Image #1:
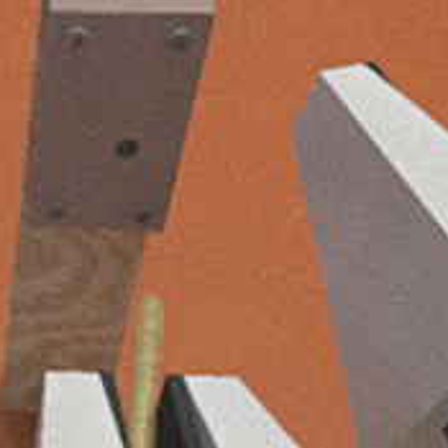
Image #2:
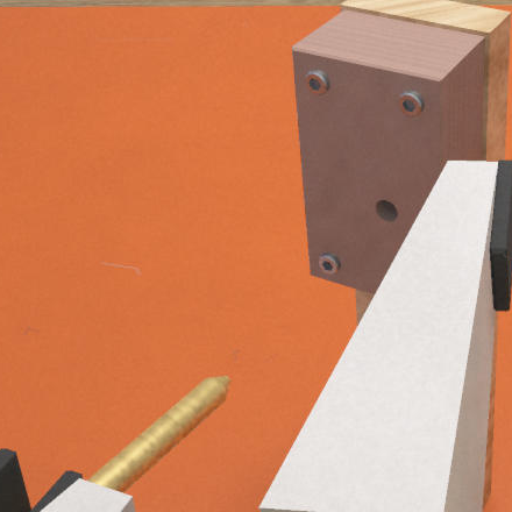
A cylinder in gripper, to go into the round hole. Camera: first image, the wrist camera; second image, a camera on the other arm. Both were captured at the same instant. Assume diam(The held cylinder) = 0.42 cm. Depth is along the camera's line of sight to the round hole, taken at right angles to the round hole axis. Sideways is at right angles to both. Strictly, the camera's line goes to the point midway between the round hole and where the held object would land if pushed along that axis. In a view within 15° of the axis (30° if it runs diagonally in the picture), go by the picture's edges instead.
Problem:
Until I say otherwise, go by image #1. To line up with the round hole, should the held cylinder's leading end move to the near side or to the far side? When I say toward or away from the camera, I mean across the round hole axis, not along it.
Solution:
Far side

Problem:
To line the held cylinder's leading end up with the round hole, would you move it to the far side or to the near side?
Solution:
Far side

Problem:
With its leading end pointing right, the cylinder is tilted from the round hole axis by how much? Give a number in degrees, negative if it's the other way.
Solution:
8

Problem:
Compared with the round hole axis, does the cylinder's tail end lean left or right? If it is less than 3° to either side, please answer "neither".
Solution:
Left
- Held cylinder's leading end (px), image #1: [151, 297]
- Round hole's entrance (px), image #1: [126, 148]
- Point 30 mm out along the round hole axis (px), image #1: [138, 239]
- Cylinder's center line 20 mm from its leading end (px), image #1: [144, 384]
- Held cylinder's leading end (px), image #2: [227, 379]
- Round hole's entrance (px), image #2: [386, 210]
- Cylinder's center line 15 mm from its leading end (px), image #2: [143, 452]
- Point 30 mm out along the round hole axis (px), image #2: [298, 310]
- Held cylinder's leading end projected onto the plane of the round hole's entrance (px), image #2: [387, 200]
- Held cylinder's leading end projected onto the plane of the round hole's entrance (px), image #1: [129, 138]
